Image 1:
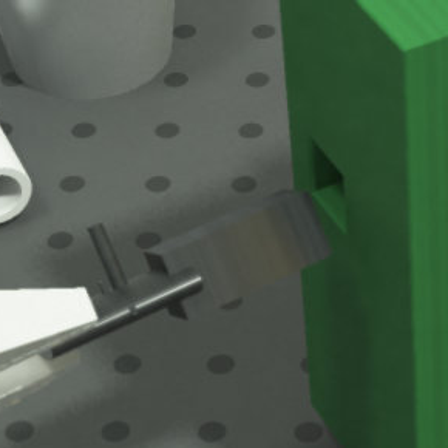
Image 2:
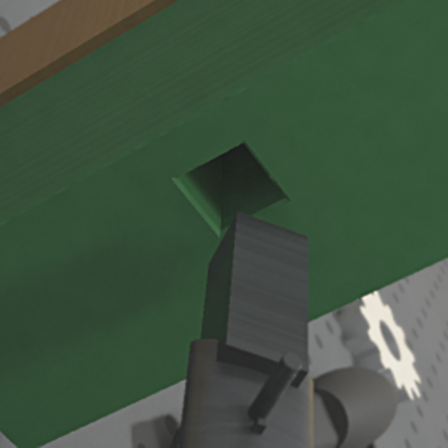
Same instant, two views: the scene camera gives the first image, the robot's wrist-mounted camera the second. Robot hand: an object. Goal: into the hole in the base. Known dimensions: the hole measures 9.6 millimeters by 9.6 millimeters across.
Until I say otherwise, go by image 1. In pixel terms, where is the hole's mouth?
(326, 184)
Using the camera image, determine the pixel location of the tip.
(309, 220)
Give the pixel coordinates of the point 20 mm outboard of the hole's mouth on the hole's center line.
(190, 233)
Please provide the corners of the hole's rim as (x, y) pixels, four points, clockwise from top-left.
(308, 137), (341, 176), (345, 231), (312, 192)
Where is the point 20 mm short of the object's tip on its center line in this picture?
(173, 282)
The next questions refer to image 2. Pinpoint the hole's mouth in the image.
(231, 190)
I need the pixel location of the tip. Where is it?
(257, 248)
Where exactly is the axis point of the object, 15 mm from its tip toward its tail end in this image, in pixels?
(252, 341)
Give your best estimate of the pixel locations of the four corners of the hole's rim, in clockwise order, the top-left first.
(177, 180), (243, 144), (285, 200), (220, 233)
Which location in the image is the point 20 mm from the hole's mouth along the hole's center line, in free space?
(229, 299)
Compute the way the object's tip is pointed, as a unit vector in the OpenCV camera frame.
[0.09, -0.55, 0.83]
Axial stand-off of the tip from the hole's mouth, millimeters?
5.4 mm
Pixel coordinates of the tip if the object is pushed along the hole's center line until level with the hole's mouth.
(257, 220)
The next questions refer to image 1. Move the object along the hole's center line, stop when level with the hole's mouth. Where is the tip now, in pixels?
(346, 207)
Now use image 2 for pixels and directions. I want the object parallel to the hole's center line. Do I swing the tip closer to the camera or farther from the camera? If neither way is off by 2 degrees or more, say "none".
farther
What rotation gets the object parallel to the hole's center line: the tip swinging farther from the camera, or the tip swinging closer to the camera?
farther
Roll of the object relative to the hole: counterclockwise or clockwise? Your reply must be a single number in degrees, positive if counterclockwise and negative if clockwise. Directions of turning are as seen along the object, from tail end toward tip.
34.5
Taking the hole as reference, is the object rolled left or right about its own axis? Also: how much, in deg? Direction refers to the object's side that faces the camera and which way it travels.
34.5 degrees left
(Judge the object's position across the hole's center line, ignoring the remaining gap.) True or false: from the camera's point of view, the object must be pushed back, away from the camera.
False
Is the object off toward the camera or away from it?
away
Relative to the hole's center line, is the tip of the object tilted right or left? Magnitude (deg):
2.7 degrees right
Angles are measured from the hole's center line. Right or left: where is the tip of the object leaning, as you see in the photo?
right
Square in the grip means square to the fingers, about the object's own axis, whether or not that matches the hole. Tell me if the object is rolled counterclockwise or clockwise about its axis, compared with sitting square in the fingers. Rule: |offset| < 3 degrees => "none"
clockwise
